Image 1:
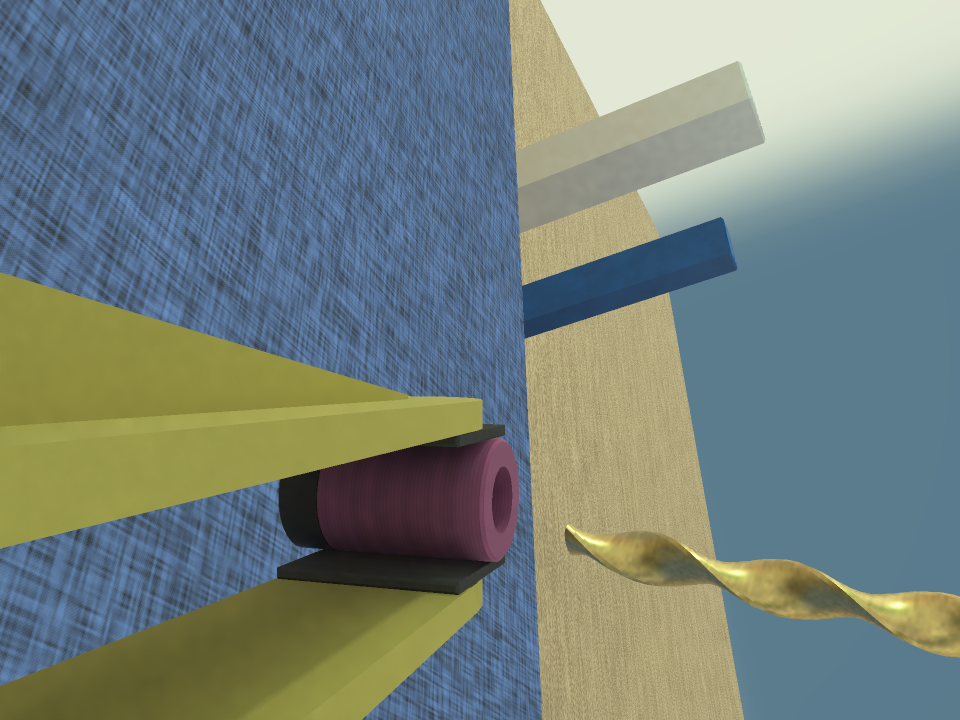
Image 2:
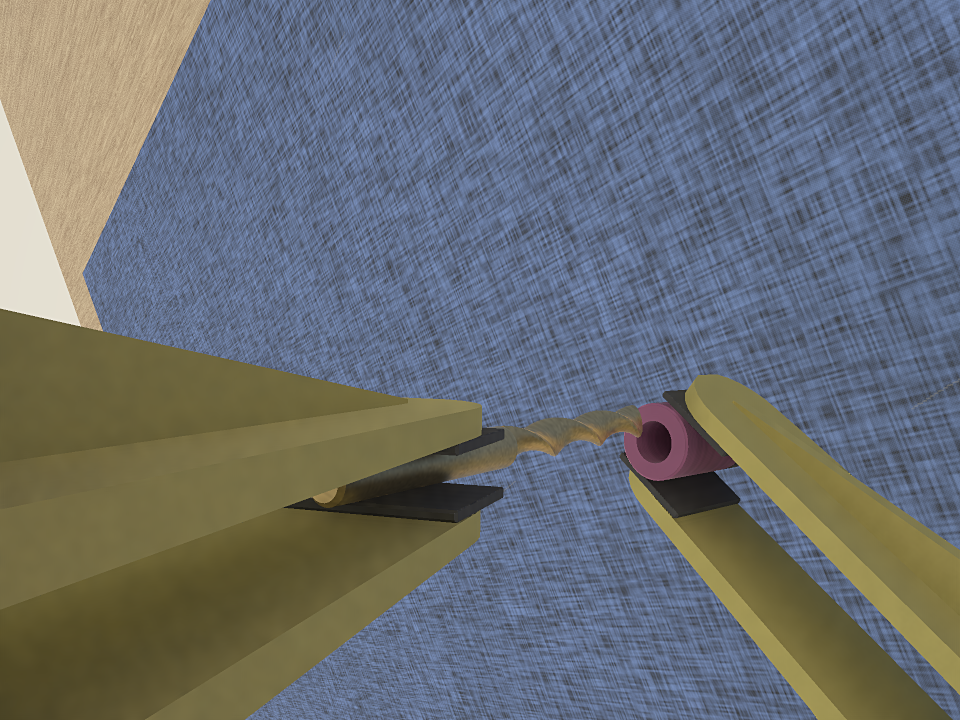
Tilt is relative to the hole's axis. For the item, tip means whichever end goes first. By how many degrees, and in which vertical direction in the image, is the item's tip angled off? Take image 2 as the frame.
2° up

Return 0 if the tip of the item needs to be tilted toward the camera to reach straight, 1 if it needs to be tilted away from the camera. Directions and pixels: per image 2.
0

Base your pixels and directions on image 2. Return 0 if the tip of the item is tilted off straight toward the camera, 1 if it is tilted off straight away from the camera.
1

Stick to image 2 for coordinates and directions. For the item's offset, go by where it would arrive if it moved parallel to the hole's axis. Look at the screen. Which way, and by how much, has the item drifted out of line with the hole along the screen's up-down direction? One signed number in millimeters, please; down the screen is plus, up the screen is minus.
-4.2 mm

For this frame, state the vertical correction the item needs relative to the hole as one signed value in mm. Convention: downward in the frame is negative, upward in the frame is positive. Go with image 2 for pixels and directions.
-4.2 mm

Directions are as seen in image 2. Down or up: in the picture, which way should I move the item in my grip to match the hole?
down

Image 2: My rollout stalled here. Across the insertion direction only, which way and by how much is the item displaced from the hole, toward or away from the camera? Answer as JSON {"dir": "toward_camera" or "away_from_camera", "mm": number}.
{"dir": "toward_camera", "mm": 2.4}

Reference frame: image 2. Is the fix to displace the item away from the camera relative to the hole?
Yes
